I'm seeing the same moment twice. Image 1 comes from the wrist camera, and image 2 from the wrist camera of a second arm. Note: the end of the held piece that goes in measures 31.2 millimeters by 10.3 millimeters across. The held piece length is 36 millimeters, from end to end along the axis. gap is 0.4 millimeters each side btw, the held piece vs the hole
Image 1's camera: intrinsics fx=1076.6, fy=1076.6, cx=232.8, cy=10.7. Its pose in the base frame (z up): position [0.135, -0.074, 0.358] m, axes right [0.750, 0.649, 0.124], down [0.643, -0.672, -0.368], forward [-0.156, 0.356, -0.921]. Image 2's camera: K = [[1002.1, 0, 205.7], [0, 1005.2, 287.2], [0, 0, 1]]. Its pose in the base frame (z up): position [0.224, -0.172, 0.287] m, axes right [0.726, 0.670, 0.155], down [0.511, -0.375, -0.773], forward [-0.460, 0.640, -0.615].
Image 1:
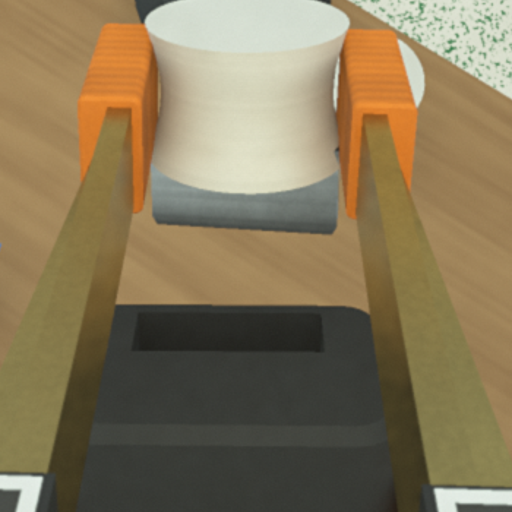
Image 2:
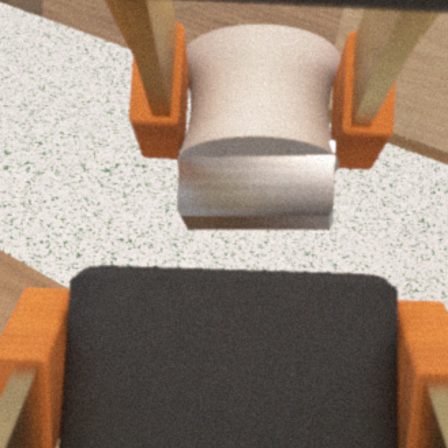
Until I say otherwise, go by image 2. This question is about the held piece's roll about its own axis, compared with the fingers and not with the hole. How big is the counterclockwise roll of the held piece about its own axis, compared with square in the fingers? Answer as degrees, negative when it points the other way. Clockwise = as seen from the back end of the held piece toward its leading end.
-6.4
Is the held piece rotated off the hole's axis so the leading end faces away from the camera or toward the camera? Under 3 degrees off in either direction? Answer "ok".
ok
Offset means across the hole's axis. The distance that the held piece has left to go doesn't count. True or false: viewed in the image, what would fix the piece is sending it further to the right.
False
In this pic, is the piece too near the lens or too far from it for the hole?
Too far
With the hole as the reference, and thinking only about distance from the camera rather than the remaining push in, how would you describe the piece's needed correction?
Closer to the camera
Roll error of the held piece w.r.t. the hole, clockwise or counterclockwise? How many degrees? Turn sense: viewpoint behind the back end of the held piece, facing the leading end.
clockwise, 6.3 degrees
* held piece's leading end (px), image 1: (247, 216)
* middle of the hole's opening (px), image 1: (228, 331)
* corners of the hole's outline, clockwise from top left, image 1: (138, 312), (321, 313), (324, 352), (131, 350)
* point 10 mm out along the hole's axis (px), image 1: (228, 280)
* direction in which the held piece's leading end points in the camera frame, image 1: [0.00, 0.96, 0.29]
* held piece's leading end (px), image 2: (256, 223)
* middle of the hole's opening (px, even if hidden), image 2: (238, 296)
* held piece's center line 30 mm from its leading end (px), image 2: (260, 85)
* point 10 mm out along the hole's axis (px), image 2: (240, 245)
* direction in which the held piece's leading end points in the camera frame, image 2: [-0.04, 0.97, -0.22]
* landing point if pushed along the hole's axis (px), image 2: (253, 306)
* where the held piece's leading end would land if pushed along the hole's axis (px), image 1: (247, 301)
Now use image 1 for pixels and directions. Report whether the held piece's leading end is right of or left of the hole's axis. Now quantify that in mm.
right, 3.3 mm
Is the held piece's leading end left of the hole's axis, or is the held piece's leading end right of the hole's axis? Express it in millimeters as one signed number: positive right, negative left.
3.3
